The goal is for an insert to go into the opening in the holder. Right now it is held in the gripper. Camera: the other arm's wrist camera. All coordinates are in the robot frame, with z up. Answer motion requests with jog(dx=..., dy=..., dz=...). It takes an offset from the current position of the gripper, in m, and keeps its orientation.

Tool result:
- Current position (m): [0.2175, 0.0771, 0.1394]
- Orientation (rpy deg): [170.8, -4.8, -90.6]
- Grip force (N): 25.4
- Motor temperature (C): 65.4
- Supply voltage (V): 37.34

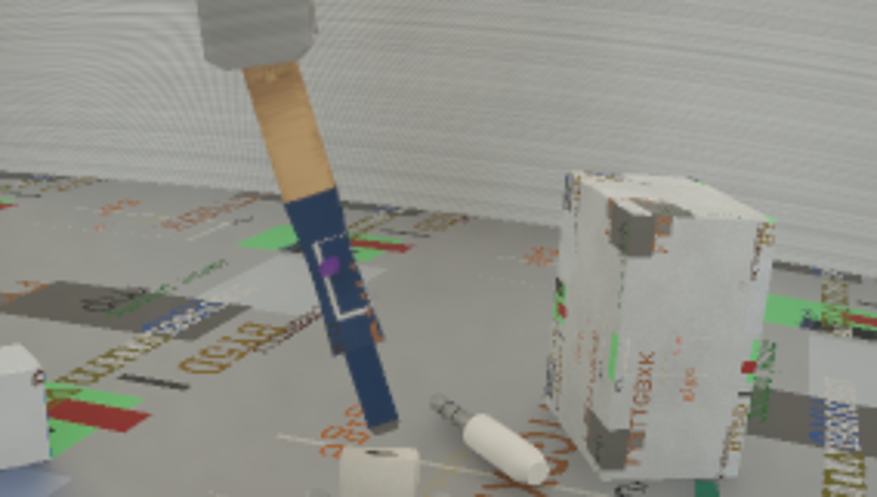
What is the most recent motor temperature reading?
65.4 C
